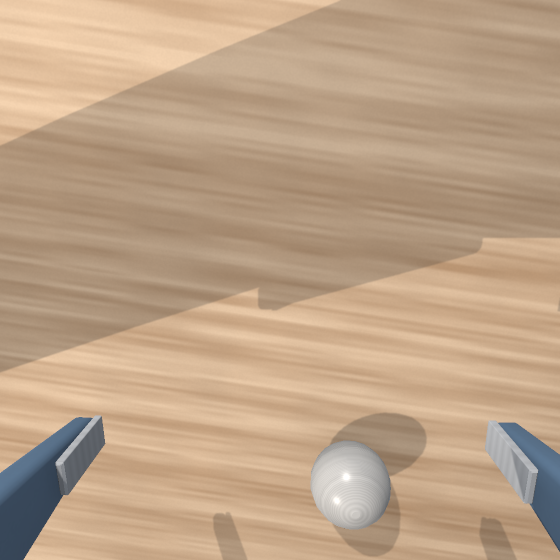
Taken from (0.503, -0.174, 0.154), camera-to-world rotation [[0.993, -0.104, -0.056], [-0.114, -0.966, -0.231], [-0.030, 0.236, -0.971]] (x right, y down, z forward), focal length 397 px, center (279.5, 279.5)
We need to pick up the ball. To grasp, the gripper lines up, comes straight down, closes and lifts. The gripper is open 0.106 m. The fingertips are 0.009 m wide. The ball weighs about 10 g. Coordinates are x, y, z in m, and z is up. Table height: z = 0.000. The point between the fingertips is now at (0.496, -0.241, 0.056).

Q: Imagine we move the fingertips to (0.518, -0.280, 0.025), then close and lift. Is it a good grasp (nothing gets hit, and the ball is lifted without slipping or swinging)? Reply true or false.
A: false

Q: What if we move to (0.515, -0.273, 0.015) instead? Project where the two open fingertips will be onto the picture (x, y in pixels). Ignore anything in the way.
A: (216, 433) and (485, 436)

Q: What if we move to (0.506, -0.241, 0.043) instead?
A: (153, 401) and (498, 404)

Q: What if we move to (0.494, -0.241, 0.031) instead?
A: (134, 384) and (445, 387)

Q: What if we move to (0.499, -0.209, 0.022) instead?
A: (139, 287) and (448, 287)

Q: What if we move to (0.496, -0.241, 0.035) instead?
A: (133, 390) and (454, 393)

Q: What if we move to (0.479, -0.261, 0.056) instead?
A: (64, 494) and (425, 501)
